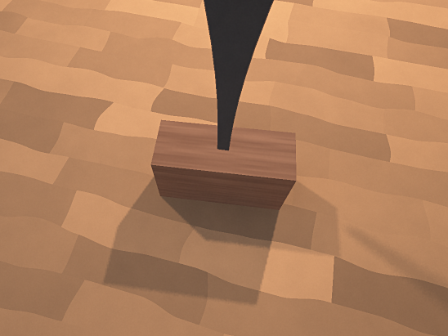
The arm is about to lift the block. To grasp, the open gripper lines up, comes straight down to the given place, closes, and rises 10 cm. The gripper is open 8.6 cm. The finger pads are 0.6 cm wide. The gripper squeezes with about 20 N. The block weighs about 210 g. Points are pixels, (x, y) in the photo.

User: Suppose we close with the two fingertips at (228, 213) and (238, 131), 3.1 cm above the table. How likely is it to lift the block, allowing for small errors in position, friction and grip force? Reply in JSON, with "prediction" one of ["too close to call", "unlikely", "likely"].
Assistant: {"prediction": "likely"}
